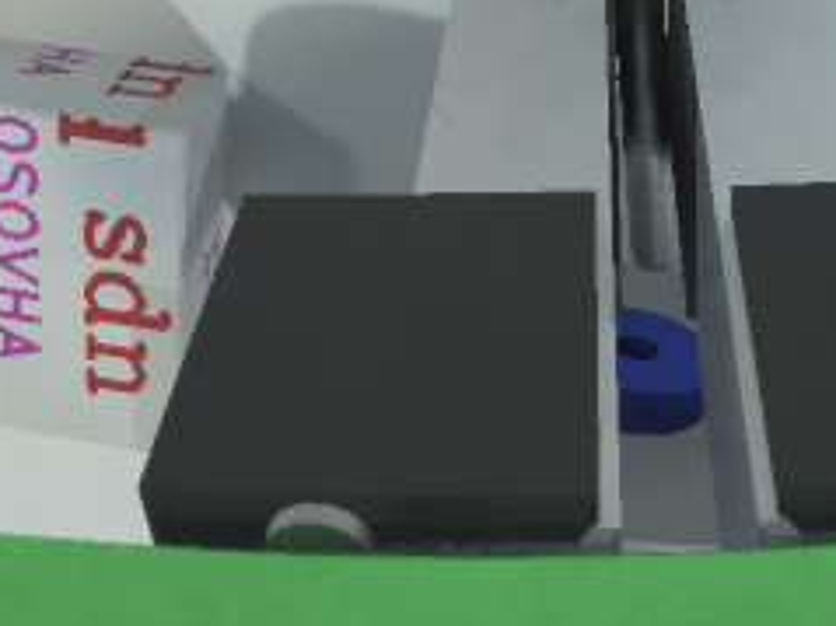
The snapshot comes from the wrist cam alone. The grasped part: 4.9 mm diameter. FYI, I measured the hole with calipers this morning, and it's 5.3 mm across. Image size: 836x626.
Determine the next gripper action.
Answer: Swing the grasped part's back end 12.3° right and 17.9° away from the camera, pivoting on its tip. Shift the grasped part 0.0008 m towards the camera. Then push it straight in.

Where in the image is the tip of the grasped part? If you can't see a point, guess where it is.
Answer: [654, 265]

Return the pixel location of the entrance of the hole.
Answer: [636, 347]

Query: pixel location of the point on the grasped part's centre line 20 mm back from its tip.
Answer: [646, 114]

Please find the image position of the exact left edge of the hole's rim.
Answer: [612, 342]

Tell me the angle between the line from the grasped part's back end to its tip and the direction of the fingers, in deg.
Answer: 82.7

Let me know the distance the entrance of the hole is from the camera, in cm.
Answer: 16.2 cm

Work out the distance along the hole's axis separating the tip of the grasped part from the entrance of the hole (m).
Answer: 0.0098

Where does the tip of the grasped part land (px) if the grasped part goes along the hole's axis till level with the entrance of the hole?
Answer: [635, 344]

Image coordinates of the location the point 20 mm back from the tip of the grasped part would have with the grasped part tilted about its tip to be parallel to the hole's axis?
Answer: [696, 92]
